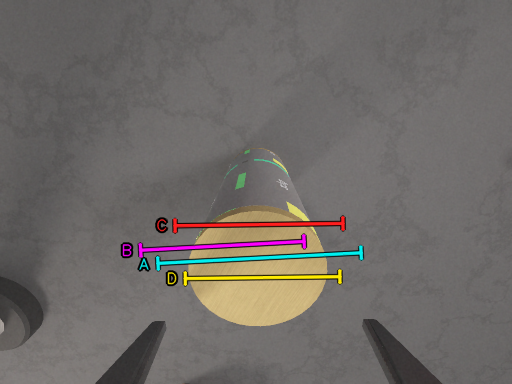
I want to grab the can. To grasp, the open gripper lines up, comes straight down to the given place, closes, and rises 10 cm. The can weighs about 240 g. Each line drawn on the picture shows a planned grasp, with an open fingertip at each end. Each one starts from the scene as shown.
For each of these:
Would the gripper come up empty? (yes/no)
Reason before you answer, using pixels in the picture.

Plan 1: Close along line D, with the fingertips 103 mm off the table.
Open fingertips: (185, 278) and (339, 276)
Way in: clear.
The fingers overlap it by 31 mm from their tips.
They meet a corner or a slope.
That's too steep for friction to hold.
Answer: yes

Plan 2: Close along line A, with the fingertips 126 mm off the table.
Open fingertips: (158, 263) and (361, 252)
Way in: clear.
The fingers overlap it by 8 mm from their tips.
Width at the pads: 52 mm
Once gripped, the pads press on it head-on.
Weight: about 240 g
Center of mass: (257, 205), 3 mm horizontally from the middle of where it's gripped
The pads can hold that.
Answer: no

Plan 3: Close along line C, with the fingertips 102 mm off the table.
Open fingertips: (175, 225) and (342, 223)
Way in: clear.
The fingers overlap it by 32 mm from their tips.
Width at the pads: 52 mm
Once gripped, the pads press on it about 5° from head-on.
Weight: about 240 g
Center of mass: (257, 205), 5 mm horizontally from the middle of where it's gripped
The pads can hold that.
Answer: no
